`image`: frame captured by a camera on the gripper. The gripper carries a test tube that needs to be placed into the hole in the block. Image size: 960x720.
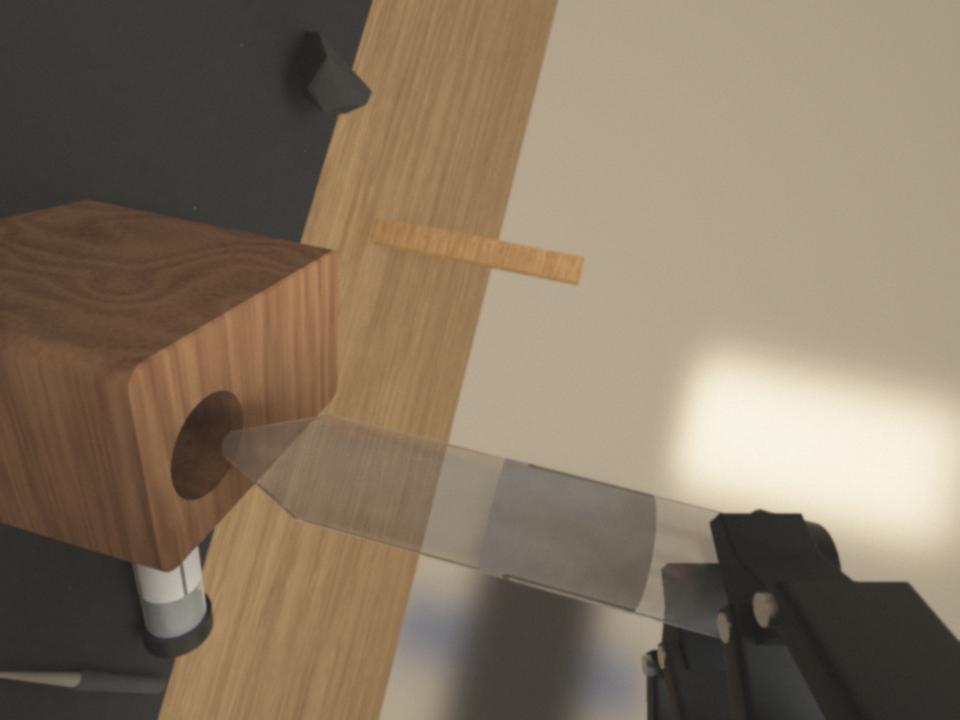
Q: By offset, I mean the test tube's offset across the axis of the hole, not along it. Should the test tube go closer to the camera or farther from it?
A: Closer

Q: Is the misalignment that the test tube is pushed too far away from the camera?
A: Yes

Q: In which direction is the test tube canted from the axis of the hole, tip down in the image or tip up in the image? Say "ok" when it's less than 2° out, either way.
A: ok

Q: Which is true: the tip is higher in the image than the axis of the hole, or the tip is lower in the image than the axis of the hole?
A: higher

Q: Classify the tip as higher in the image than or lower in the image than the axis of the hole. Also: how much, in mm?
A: higher, 1.3 mm
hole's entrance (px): [210, 444]
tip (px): [229, 443]
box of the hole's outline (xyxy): [170, 390, 243, 500]
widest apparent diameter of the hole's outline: 116 px
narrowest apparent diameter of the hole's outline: 61 px
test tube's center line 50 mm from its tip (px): [434, 497]
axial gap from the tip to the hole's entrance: 3.2 mm
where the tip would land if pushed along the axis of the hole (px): [217, 440]
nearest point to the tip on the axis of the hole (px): [222, 448]
